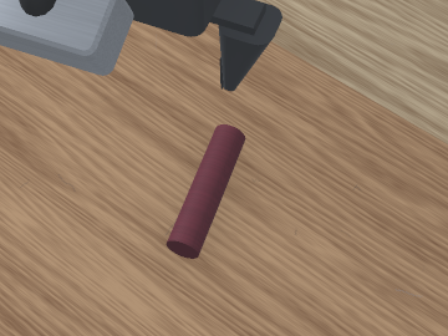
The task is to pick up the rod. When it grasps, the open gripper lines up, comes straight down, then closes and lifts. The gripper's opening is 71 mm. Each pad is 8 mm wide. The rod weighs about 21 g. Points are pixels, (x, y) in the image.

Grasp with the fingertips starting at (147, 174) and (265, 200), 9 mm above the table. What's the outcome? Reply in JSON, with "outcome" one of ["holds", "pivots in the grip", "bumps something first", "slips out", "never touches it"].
{"outcome": "holds"}
